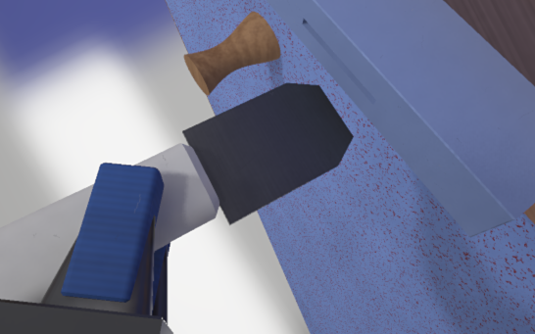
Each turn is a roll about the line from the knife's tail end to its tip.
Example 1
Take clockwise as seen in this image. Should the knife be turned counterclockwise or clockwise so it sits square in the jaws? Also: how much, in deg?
counterclockwise, 7°
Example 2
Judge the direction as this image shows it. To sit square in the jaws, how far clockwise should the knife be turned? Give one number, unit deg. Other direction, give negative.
-7
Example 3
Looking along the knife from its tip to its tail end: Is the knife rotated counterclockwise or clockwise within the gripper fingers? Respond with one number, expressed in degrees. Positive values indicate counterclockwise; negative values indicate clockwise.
+7
